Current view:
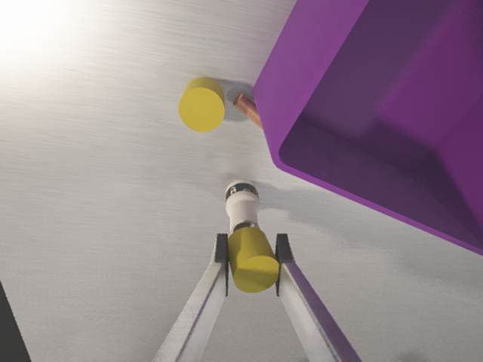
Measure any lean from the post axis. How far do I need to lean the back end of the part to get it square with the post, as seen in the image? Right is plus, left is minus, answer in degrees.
-9°
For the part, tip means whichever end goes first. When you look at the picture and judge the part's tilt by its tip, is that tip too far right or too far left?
The tip is too far left.
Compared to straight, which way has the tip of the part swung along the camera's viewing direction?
Away from the camera
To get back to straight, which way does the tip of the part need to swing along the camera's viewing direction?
Toward the camera
